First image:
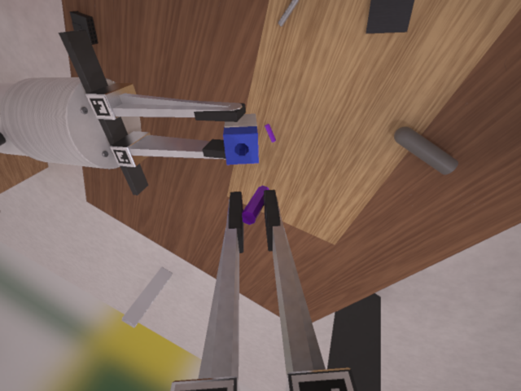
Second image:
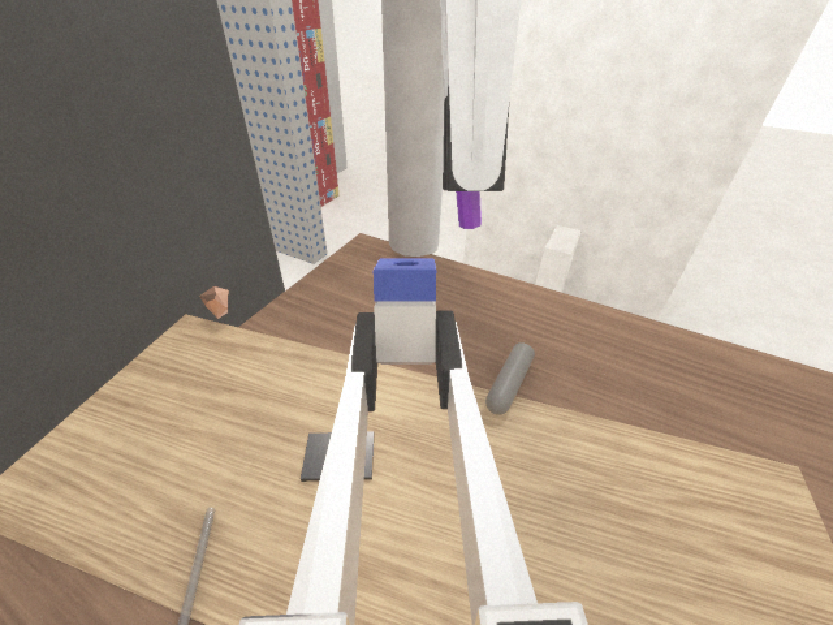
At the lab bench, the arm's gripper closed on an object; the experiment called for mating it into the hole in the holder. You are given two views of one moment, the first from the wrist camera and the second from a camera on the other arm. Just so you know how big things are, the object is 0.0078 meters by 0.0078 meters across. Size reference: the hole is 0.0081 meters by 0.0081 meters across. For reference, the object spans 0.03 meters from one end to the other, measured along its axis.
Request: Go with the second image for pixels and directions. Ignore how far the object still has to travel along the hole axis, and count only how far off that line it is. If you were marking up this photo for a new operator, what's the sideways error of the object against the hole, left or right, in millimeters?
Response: Right, 22.2 mm
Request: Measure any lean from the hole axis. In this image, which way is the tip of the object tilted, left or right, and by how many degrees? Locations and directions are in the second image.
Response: Right, 7 degrees
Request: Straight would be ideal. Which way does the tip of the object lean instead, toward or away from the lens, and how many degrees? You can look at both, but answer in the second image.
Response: Away from the lens, 20°
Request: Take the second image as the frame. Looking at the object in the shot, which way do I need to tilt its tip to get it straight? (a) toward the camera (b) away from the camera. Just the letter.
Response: a
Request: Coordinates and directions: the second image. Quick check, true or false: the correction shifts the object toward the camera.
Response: True
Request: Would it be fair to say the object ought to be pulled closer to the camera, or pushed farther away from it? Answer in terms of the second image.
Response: pulled
